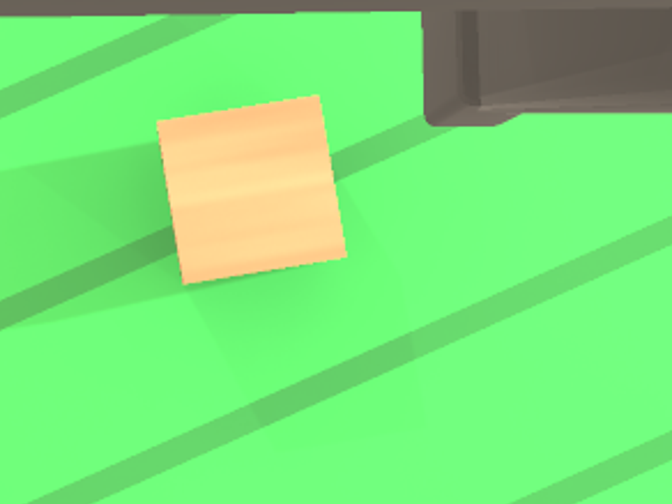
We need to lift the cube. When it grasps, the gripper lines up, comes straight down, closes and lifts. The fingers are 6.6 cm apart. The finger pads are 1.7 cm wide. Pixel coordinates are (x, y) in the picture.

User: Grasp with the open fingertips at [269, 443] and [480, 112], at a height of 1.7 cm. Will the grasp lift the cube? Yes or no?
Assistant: No
